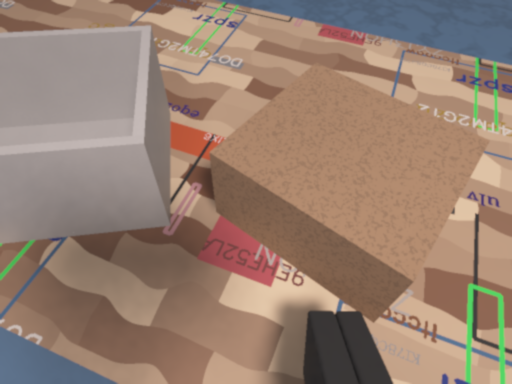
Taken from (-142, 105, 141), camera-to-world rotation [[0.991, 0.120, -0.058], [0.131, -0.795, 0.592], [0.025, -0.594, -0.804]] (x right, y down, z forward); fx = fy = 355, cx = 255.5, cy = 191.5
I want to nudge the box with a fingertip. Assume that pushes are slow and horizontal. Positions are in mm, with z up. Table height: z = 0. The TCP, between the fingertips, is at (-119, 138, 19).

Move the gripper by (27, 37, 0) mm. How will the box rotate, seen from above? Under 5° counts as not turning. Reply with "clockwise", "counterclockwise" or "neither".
counterclockwise

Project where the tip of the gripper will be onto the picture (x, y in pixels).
(402, 253)

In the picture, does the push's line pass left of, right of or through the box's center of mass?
Right of it

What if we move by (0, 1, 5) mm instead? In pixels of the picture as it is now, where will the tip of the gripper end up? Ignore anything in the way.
(334, 335)

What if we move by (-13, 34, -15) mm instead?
(293, 263)

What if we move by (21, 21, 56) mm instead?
(468, 199)
